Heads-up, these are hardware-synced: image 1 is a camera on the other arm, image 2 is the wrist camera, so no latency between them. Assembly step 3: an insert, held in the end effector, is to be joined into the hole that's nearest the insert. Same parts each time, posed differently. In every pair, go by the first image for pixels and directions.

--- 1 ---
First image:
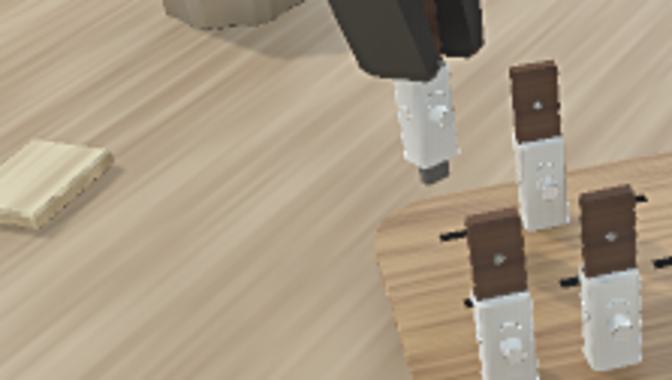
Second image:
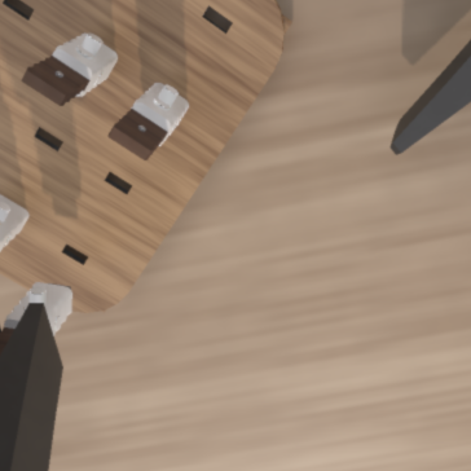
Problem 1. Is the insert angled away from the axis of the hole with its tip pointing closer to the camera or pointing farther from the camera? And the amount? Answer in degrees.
0°
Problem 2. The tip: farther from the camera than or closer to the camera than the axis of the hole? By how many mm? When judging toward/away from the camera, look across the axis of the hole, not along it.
3.2 mm farther

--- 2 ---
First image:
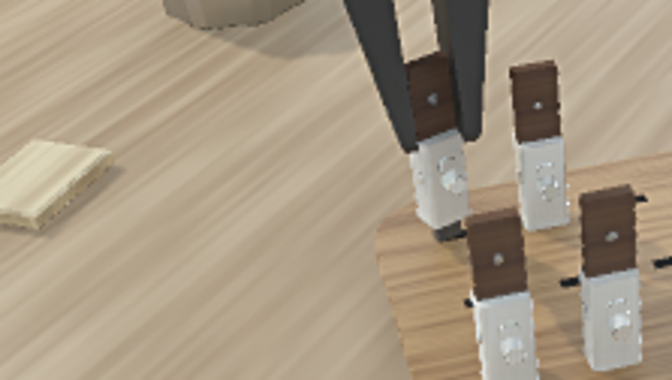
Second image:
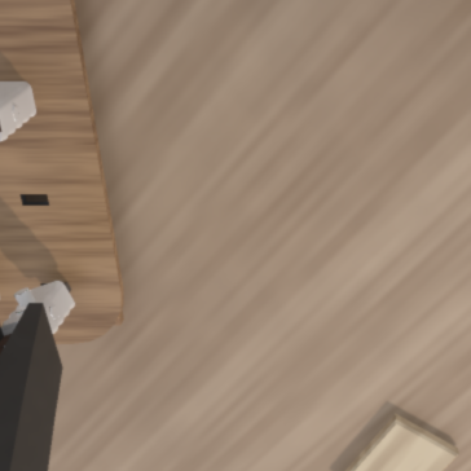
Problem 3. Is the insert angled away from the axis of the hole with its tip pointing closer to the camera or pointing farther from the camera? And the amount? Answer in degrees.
3° farther
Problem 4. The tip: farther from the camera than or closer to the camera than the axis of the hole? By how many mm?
0.3 mm closer

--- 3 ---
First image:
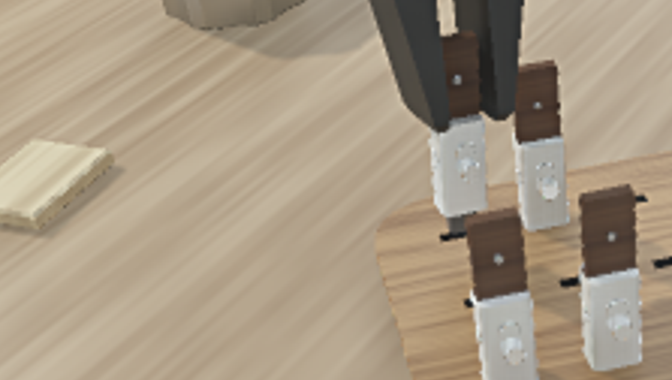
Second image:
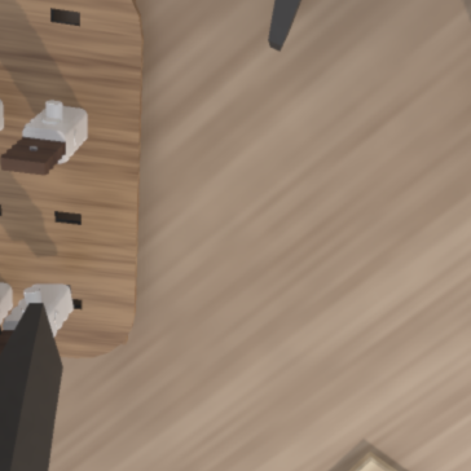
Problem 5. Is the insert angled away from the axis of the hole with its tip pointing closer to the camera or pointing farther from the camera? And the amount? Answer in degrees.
1° closer
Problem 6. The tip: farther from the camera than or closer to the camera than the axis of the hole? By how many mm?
5.8 mm closer

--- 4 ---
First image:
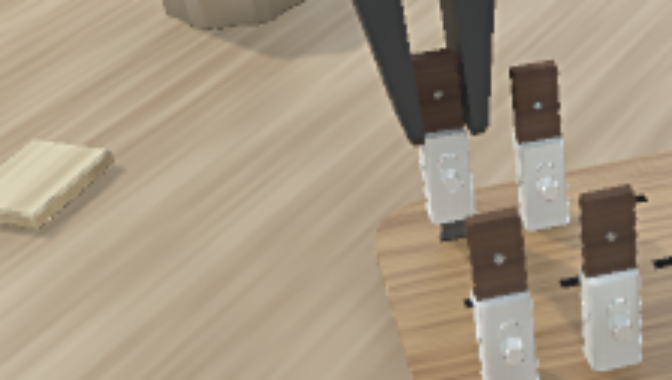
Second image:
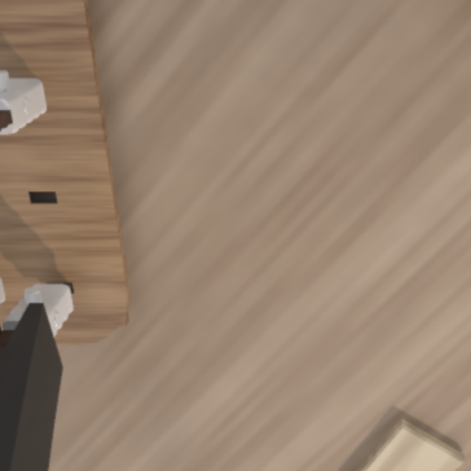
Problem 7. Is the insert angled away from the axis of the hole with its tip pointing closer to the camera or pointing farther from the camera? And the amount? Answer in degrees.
0°
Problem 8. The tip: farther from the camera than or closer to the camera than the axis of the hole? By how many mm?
0.0 mm
